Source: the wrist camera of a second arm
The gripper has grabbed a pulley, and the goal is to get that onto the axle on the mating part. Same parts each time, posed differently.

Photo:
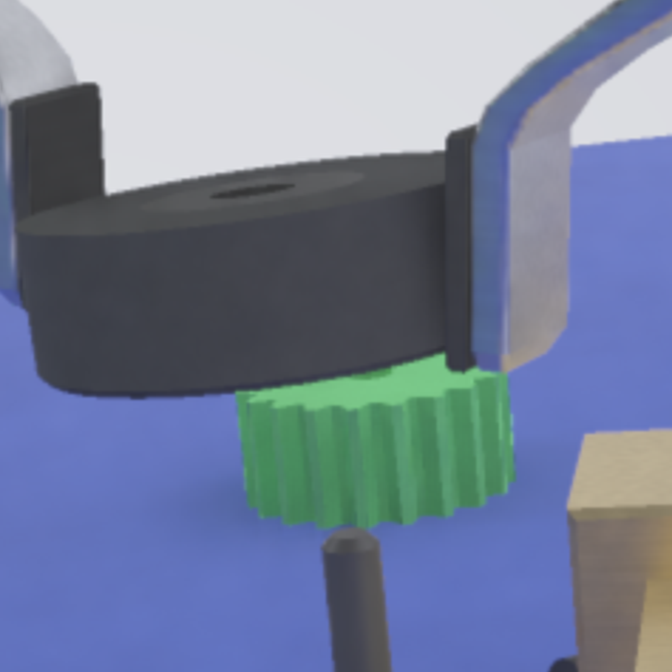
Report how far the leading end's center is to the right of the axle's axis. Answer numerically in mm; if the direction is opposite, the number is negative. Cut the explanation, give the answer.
-5.1

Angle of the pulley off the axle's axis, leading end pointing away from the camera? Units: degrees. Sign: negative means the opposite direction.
-3
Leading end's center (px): (272, 346)
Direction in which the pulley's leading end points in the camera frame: [0.15, 0.96, 0.24]

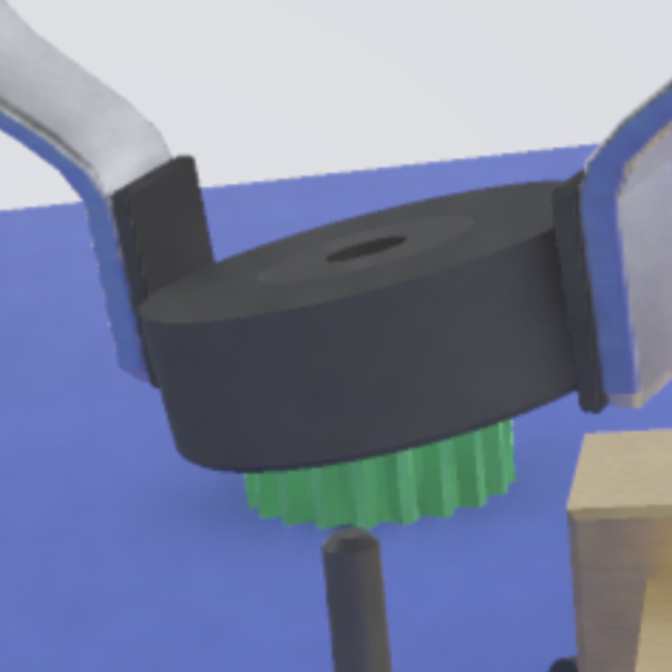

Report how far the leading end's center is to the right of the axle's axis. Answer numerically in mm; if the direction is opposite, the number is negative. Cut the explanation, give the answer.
5.9

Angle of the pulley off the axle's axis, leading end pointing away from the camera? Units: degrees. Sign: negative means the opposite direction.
-1
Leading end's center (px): (402, 395)
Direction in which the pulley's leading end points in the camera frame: [0.27, 0.93, 0.24]

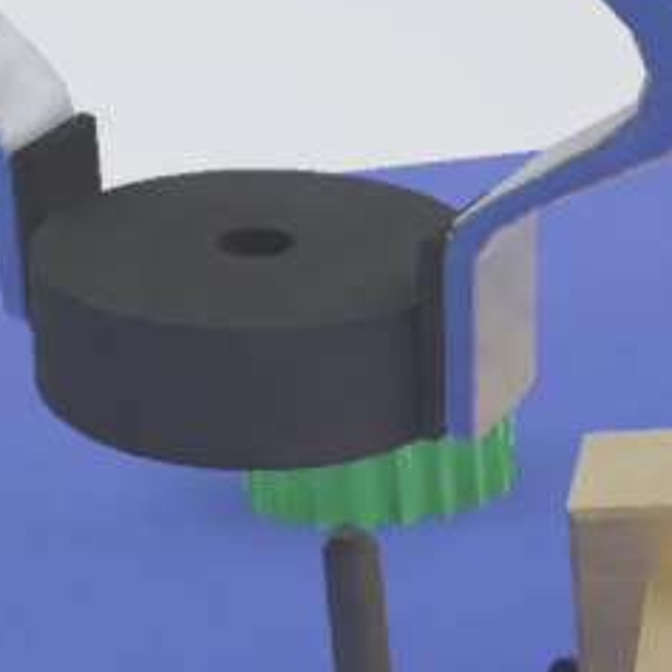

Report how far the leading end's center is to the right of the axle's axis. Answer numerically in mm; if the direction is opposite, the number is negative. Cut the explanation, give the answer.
-7.2

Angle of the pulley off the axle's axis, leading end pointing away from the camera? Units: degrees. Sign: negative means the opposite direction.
10
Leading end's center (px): (254, 378)
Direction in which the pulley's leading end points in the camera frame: [0.03, 0.88, 0.47]

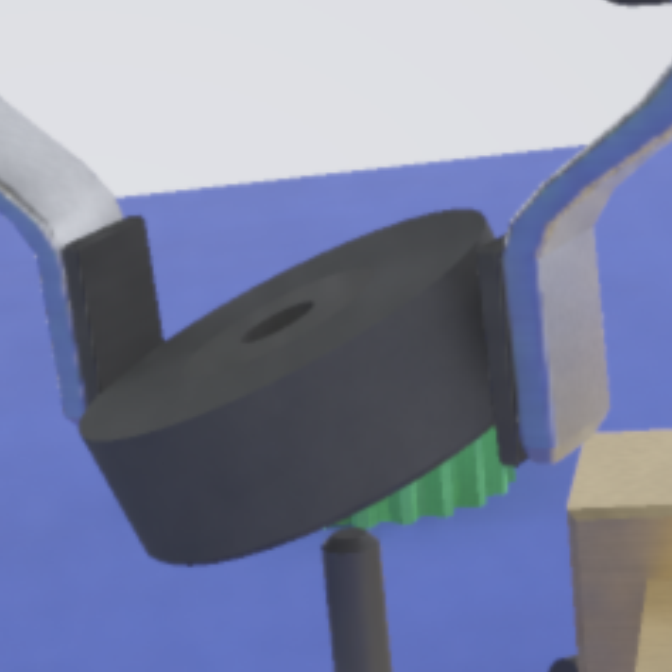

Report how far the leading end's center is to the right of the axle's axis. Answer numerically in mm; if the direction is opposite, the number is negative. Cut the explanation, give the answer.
0.4
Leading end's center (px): (345, 449)
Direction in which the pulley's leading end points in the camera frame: [0.48, 0.84, 0.24]

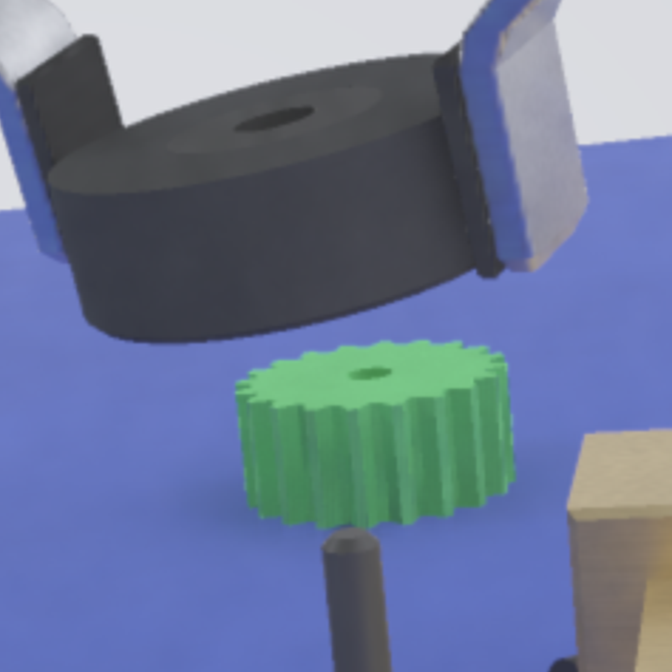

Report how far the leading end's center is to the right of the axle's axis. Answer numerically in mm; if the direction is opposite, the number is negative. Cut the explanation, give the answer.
-1.3

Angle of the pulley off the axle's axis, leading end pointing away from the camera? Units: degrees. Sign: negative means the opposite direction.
3
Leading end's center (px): (307, 266)
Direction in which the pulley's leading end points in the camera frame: [0.25, 0.91, 0.33]

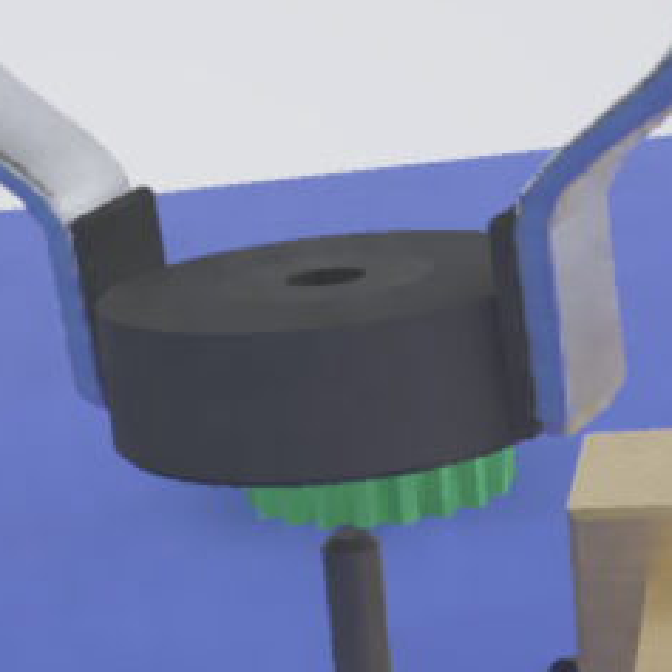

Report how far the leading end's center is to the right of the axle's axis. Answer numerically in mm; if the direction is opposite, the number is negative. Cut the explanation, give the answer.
0.0

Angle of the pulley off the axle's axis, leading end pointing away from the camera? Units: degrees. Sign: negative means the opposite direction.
0
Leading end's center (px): (338, 423)
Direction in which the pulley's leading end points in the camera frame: [0.13, 0.95, 0.29]

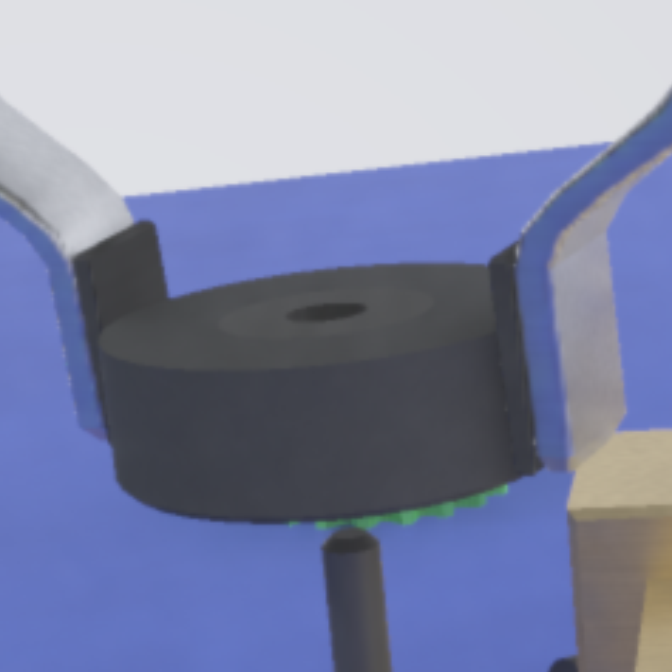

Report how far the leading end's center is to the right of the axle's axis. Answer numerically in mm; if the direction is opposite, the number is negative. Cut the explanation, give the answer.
-0.1

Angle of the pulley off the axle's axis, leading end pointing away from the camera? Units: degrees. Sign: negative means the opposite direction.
0
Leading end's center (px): (340, 457)
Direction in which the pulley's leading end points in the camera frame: [0.13, 0.95, 0.29]

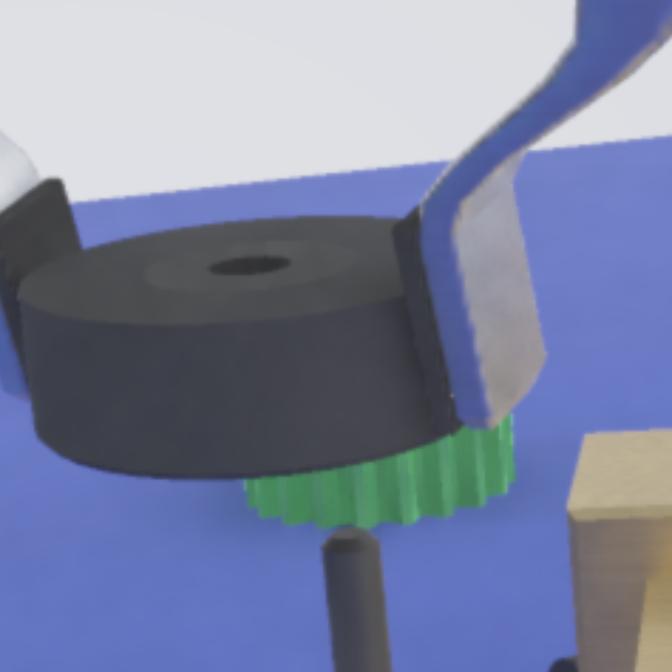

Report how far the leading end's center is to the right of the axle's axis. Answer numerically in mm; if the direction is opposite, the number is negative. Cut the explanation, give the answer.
-6.8

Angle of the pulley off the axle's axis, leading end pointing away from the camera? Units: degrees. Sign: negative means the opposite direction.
2
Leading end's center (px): (261, 412)
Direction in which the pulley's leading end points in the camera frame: [0.10, 0.94, 0.32]
